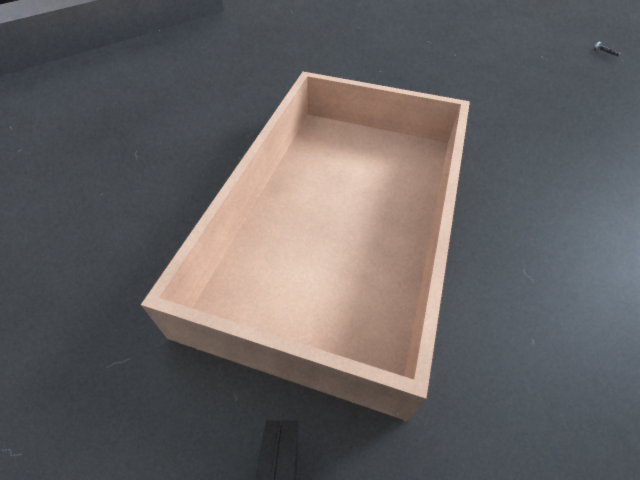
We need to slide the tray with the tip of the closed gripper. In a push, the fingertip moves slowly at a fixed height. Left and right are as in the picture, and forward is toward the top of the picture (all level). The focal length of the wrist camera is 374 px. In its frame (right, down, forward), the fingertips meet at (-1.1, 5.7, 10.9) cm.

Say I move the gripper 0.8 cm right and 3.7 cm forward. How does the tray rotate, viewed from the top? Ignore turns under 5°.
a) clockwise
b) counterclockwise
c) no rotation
c

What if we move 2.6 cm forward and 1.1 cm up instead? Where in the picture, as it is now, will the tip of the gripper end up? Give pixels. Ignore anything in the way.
(284, 334)

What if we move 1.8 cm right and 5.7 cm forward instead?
(339, 271)
